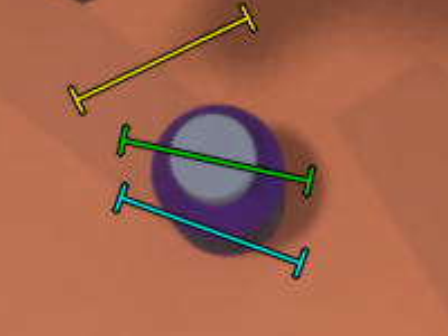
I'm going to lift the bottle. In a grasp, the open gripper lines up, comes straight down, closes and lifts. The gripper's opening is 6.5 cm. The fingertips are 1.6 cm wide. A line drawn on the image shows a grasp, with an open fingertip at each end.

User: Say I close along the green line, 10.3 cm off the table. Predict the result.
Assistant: It's held firmly, and lifts cleanly.
